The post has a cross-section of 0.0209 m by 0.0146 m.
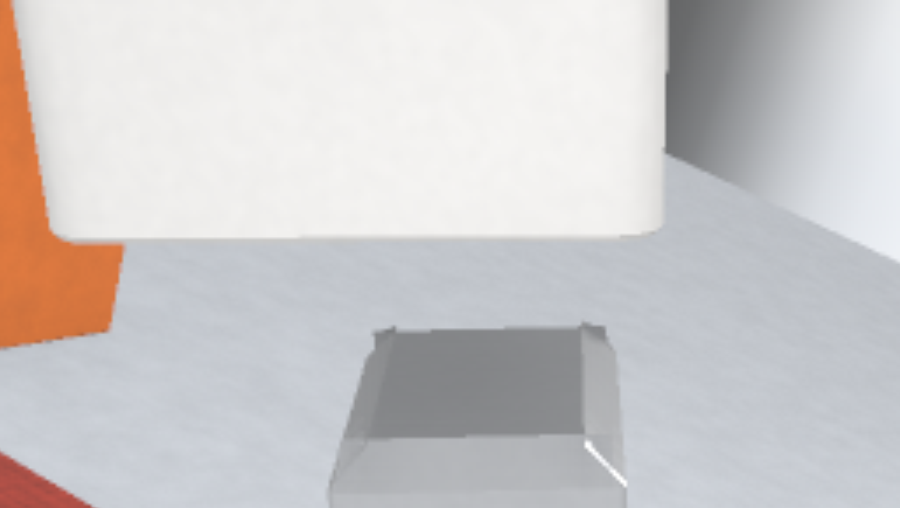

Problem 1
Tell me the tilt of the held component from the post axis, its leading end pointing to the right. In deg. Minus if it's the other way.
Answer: -1
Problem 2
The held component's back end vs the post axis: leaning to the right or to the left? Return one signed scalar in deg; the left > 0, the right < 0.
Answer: -1
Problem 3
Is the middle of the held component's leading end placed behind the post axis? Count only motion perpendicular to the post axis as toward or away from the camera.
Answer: Yes
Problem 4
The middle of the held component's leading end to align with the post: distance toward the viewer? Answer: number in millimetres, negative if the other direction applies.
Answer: 1
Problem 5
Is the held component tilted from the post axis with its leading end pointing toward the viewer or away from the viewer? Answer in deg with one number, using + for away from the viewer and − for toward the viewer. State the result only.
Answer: -1
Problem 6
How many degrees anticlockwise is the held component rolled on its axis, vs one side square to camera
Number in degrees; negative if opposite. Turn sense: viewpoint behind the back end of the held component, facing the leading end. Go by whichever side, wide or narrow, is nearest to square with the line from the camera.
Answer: -6
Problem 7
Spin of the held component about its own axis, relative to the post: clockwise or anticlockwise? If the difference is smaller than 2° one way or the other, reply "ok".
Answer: ok
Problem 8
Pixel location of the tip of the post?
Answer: (482, 378)
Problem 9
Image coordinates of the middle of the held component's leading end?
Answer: (387, 160)
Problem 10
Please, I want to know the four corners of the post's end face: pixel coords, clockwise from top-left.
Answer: (375, 324), (603, 319), (611, 443), (337, 449)
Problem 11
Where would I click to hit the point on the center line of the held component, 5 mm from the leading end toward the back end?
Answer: (380, 50)
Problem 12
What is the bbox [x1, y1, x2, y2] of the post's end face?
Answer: [337, 319, 611, 449]
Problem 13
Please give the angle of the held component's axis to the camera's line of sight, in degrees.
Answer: 78
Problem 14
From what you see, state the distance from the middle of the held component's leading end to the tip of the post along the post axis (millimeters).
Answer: 11
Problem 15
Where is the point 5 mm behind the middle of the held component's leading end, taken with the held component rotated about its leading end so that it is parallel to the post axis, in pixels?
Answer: (378, 50)
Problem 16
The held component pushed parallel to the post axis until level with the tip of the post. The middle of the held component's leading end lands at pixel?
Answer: (404, 376)
